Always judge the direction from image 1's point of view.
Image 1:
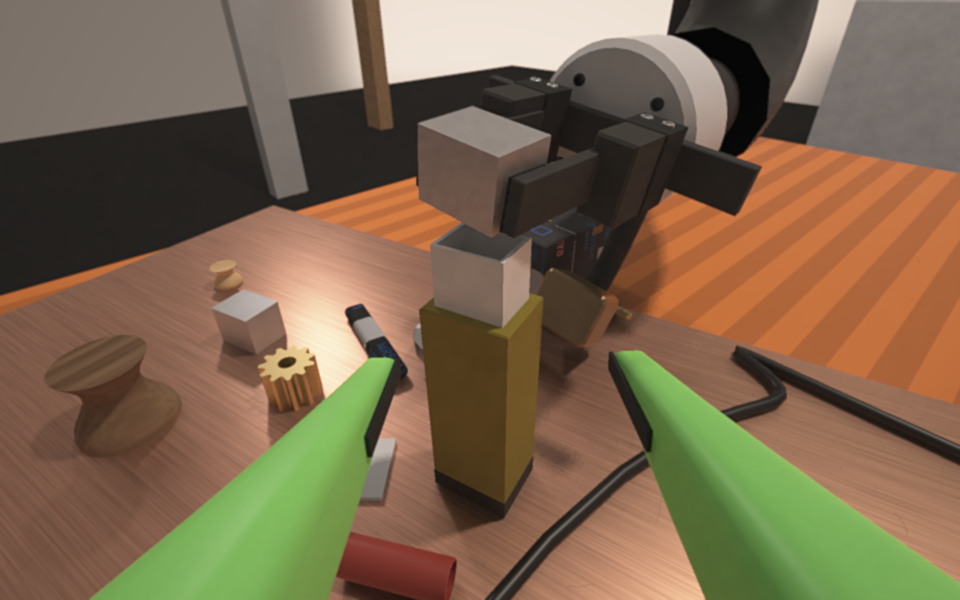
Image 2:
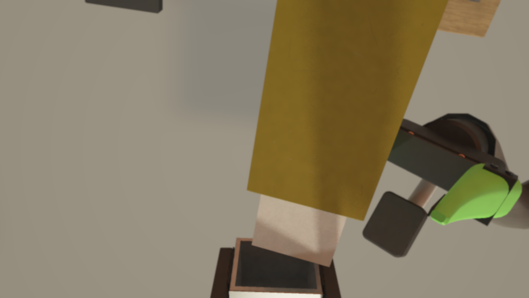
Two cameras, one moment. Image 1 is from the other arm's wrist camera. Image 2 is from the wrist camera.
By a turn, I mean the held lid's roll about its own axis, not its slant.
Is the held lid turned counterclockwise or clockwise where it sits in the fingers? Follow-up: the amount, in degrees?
0.3 degrees counterclockwise
